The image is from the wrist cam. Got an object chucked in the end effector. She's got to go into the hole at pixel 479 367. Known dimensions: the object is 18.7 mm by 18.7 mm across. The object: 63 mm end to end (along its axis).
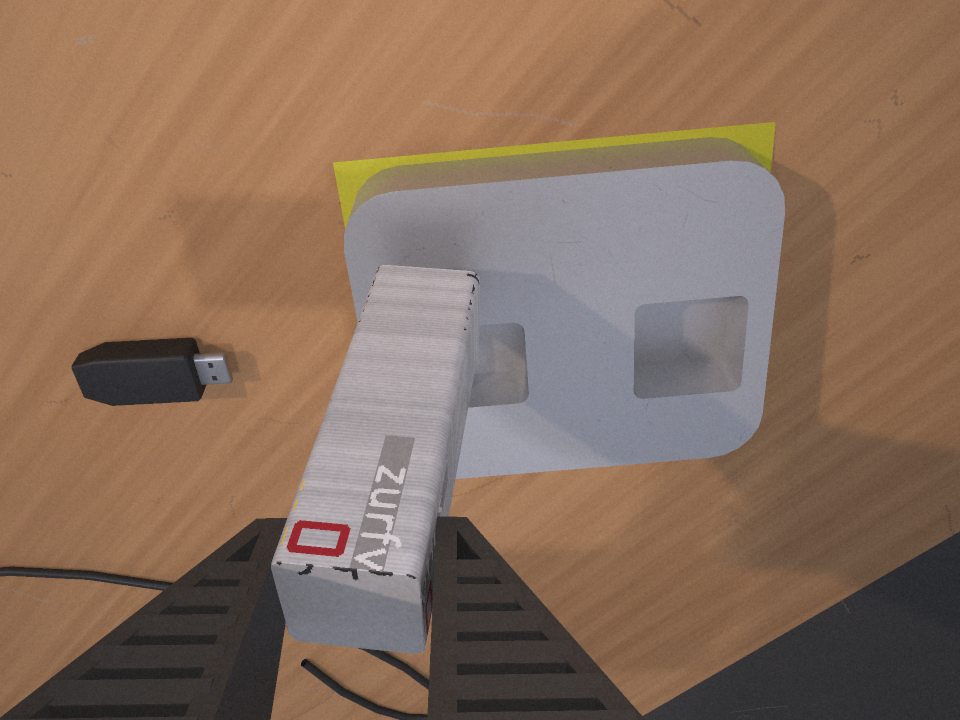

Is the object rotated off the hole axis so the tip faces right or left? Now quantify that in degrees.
7° right
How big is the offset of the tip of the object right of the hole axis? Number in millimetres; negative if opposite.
-9.9
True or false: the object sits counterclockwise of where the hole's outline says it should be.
False.
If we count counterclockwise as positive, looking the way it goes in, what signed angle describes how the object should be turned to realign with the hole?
6°
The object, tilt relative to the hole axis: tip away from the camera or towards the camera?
Towards
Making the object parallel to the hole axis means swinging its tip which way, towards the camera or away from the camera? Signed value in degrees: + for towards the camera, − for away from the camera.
-10
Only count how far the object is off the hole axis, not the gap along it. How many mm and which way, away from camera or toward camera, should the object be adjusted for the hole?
18.9 mm away from the camera.
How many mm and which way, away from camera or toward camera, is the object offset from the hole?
18.9 mm toward the camera.
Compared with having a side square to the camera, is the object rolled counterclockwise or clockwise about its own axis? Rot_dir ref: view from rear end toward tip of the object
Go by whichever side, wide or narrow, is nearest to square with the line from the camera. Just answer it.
Counterclockwise
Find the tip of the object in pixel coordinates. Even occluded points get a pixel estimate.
(429, 309)
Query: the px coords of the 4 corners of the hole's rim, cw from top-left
(426, 330), (523, 321), (529, 402), (437, 410)
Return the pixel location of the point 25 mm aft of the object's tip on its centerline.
(404, 403)
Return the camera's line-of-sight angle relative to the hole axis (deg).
32
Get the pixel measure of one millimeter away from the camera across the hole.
4.1
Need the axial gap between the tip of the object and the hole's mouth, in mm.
10.3
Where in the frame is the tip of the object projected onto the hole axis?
(480, 394)
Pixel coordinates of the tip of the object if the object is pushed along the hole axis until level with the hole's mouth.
(431, 284)
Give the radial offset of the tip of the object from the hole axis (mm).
21.3
